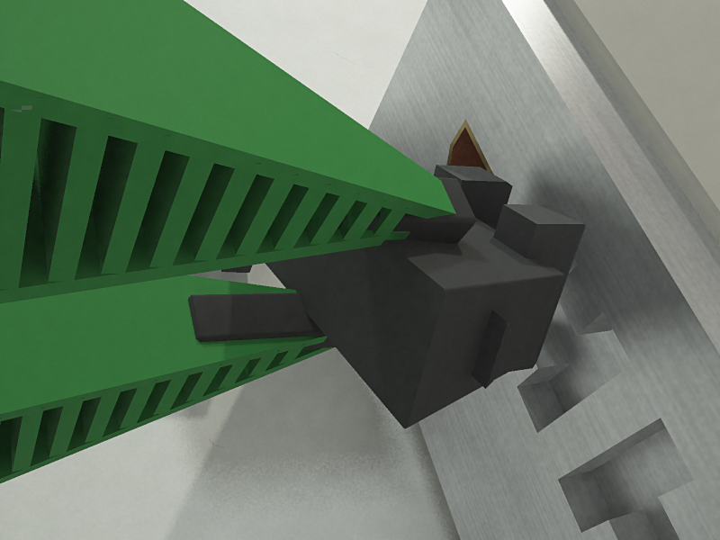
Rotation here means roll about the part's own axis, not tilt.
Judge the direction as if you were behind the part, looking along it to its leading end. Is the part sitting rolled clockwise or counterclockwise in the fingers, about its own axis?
Counterclockwise

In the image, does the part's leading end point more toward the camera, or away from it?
Away

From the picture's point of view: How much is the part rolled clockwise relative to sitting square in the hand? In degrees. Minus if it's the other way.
-29

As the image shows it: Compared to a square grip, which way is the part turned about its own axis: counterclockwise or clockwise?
Counterclockwise

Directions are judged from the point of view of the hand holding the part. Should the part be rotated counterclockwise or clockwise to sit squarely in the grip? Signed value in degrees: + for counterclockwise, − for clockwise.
-29
